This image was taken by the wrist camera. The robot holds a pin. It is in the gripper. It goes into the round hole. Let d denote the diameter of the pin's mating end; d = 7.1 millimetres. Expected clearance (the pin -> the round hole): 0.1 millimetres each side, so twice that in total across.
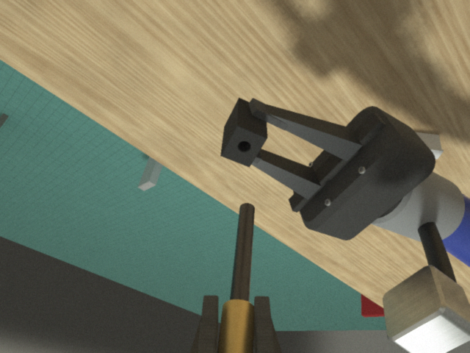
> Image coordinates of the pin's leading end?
[247, 208]
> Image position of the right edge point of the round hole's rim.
[250, 146]
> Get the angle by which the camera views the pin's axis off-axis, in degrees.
46°
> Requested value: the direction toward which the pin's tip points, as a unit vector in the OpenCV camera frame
[0.09, -0.66, 0.75]
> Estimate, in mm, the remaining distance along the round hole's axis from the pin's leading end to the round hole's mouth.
52 mm
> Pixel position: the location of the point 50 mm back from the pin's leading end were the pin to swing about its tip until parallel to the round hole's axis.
[245, 308]
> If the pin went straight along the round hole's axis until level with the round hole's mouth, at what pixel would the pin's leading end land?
[248, 145]
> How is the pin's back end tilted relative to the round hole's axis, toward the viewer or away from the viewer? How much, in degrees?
away, 3°
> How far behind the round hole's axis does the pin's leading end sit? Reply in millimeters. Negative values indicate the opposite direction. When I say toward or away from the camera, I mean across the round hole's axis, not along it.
-1
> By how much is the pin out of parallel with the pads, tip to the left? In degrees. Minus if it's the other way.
-4
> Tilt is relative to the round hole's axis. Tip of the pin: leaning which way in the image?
Right
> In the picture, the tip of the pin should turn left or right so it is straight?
left
